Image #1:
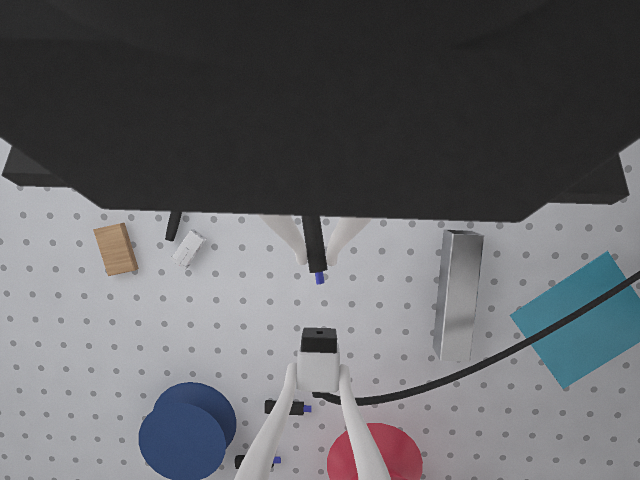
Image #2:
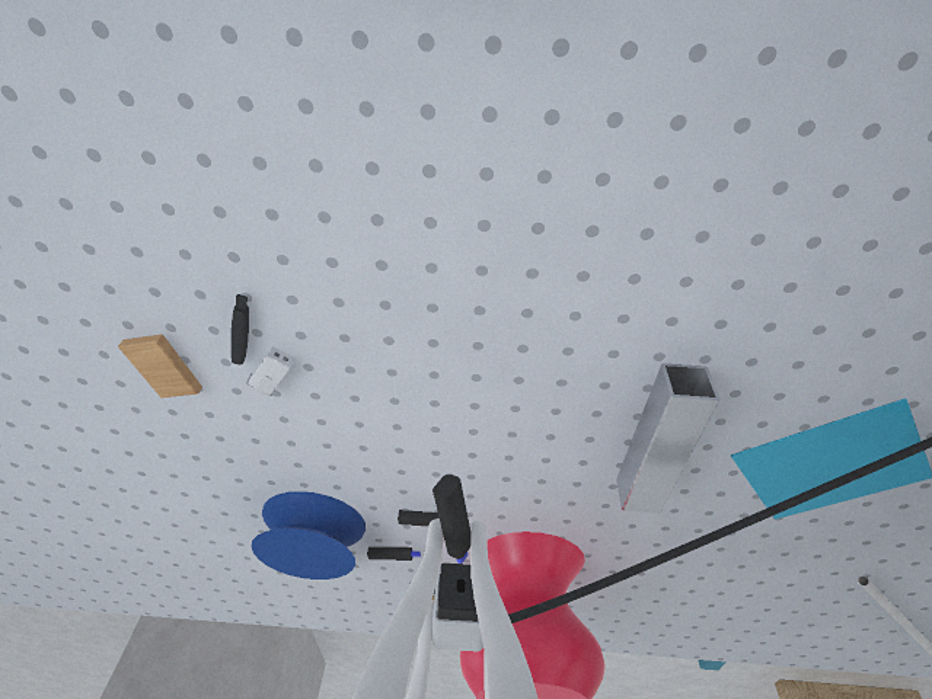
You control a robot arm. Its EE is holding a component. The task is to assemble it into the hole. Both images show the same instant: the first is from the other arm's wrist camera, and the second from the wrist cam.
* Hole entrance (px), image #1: (319, 332)
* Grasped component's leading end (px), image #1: (320, 283)
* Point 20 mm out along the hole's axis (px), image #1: (320, 289)
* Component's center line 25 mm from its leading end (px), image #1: (312, 229)
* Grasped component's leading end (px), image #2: (462, 557)
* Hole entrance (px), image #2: (461, 585)
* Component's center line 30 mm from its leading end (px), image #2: (448, 495)
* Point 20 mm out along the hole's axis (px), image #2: (463, 549)
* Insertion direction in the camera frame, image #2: [-0.04, 0.85, 0.53]
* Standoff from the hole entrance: 23.6 mm
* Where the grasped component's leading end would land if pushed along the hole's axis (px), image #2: (459, 600)
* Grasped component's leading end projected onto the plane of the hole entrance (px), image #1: (318, 335)
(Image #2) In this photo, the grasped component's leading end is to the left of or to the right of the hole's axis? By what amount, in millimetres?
Left, 0.2 mm
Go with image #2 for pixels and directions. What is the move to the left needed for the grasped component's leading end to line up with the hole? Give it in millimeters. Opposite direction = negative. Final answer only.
-0.2
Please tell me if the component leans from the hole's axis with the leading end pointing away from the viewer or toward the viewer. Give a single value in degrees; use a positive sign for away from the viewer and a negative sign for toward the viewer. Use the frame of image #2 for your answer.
1
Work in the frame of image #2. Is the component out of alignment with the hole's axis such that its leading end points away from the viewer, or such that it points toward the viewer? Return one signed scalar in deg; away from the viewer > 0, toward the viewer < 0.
1
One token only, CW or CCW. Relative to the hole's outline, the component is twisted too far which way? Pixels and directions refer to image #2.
CW
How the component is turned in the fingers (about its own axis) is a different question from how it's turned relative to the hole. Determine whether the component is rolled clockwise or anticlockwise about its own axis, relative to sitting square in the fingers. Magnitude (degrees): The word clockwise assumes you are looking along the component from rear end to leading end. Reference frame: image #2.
Can't tell exactly from this view: probably between 35° clockwise and 6° clockwise. I'd look again from closer, or from another side.
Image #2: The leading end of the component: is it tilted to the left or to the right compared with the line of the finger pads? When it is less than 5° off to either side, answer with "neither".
Right
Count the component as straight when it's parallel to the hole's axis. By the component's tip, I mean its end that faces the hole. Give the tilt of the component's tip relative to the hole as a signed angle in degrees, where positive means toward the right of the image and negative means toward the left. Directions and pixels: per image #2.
+10°
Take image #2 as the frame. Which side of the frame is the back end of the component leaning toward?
Left
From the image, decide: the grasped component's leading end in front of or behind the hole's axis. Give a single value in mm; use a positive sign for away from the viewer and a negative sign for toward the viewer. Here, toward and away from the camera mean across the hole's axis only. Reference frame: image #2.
-5.9
